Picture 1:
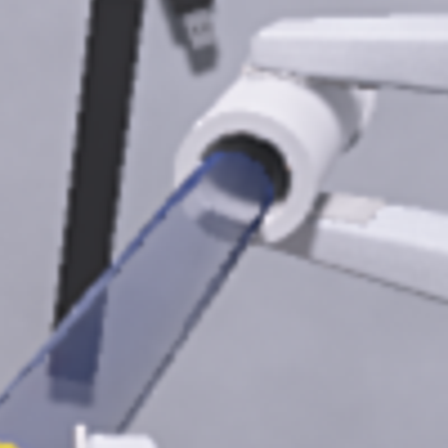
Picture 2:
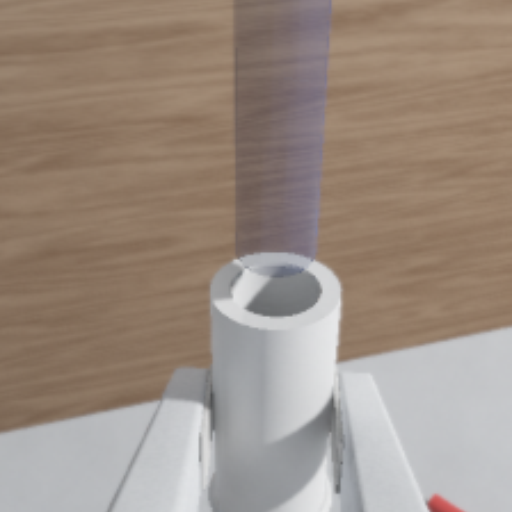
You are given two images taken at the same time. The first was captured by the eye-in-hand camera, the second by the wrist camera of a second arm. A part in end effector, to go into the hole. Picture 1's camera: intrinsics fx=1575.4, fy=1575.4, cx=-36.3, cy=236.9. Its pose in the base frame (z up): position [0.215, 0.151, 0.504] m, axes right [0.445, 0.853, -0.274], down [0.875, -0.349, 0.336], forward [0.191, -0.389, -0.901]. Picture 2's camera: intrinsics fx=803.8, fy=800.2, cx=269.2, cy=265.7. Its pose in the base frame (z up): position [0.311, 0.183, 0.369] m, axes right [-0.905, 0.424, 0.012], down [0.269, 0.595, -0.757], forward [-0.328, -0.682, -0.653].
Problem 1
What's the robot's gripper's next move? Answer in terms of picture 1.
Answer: It's lined up and straight, so slide it straight in.
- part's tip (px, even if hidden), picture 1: [231, 191]
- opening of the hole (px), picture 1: [243, 179]
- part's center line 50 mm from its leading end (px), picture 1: [134, 321]
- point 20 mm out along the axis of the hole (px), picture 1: [210, 222]
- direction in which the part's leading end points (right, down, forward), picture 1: [0.37, -0.32, 0.87]
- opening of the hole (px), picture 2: [275, 288]
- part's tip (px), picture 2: [275, 256]
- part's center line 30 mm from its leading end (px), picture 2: [280, 69]
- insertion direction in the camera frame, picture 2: [-0.02, 0.82, 0.57]
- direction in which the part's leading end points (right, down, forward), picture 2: [-0.02, 0.82, 0.57]
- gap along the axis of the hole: 5.8 mm
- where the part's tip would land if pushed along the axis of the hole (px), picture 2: [274, 287]
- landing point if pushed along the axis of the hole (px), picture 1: [240, 179]
